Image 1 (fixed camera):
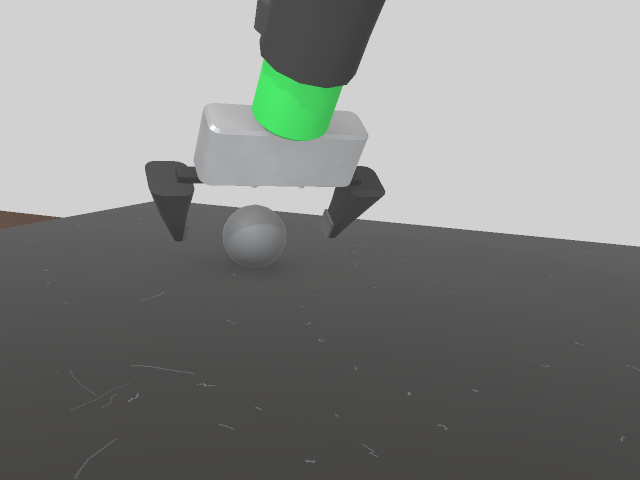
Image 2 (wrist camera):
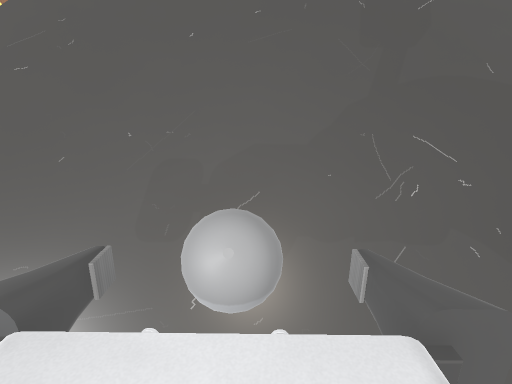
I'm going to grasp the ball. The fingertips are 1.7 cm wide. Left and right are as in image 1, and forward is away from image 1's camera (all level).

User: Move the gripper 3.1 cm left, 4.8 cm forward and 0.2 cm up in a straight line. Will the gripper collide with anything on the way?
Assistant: No
